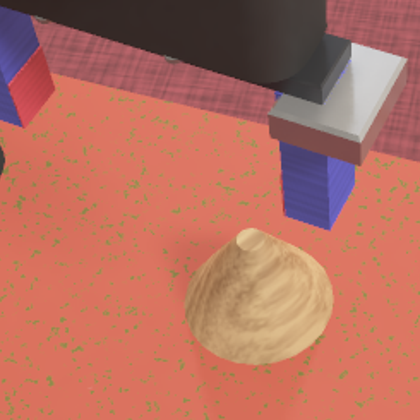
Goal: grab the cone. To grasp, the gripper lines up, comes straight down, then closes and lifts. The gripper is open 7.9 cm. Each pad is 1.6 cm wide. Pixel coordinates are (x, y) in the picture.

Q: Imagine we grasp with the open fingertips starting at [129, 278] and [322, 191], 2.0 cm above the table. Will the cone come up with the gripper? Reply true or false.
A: false
